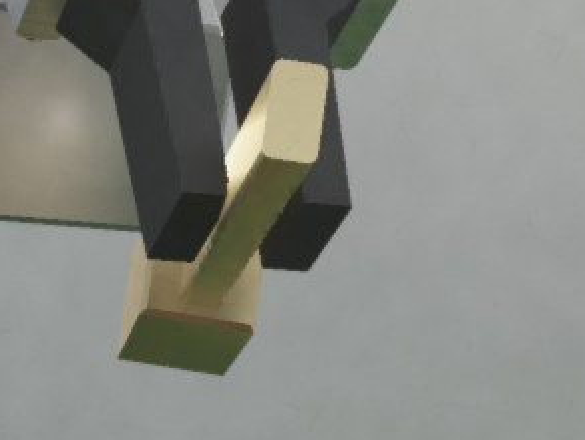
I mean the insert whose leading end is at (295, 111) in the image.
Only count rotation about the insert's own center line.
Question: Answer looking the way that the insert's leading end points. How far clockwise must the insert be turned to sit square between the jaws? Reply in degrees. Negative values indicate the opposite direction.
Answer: 8.8
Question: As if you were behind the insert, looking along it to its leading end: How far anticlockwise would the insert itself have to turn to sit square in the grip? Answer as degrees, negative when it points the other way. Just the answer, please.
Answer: -8.8
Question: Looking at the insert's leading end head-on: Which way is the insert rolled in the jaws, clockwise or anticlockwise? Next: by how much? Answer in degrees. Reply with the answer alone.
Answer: 8.8° clockwise
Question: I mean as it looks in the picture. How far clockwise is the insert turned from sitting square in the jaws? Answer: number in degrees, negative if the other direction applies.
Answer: 8.8
